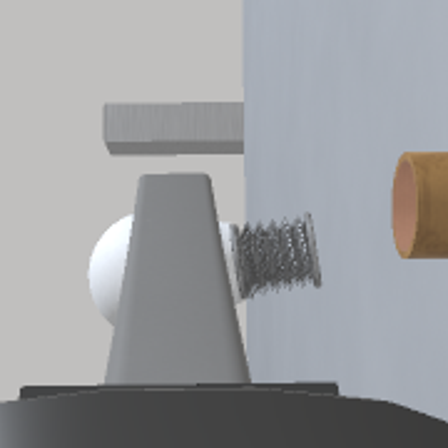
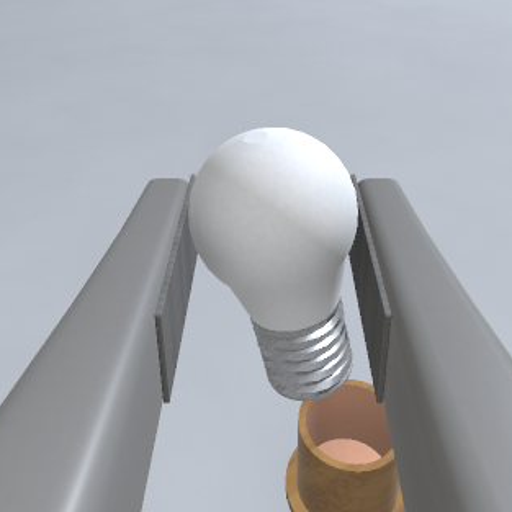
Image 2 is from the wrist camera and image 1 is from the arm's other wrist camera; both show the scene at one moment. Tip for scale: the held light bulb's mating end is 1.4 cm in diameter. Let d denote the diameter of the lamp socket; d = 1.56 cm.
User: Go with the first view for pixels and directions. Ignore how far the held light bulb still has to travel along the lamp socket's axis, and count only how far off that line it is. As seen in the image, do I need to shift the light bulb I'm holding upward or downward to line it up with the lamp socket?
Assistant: upward
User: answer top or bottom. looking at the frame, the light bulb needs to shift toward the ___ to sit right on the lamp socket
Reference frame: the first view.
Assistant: top
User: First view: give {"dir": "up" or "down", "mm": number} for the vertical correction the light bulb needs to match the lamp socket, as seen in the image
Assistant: {"dir": "up", "mm": 7}
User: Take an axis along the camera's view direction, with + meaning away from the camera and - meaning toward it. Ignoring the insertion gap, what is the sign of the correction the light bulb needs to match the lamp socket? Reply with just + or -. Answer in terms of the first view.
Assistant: -
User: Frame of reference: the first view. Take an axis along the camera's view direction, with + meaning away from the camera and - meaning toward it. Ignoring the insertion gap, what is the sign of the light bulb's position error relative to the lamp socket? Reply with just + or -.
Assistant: +
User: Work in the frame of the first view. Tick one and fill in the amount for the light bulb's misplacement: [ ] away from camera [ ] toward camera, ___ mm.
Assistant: Away from camera, 3 mm
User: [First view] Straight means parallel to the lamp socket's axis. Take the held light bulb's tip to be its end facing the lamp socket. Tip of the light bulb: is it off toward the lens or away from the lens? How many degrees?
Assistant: Toward the lens, 7°
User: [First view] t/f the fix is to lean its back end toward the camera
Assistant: true
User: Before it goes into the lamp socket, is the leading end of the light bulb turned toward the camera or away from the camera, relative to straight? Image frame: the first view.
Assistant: toward
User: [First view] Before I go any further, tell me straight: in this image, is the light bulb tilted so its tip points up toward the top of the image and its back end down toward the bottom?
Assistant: Yes
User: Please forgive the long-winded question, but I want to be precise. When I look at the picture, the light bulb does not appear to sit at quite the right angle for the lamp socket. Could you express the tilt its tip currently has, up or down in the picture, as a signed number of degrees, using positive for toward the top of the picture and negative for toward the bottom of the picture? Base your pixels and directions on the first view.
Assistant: +9°
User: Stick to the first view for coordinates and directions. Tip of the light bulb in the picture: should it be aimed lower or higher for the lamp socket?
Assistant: lower
